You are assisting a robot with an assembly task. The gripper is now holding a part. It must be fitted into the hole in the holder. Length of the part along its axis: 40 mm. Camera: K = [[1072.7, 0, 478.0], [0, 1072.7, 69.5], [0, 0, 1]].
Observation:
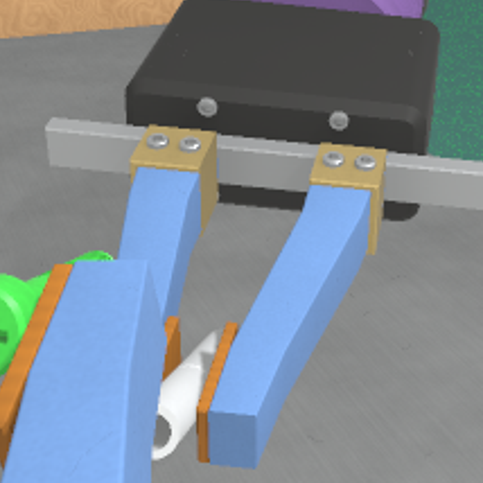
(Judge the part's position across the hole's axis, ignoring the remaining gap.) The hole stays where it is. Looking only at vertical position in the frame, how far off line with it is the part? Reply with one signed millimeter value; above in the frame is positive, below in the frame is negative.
+33.2 mm
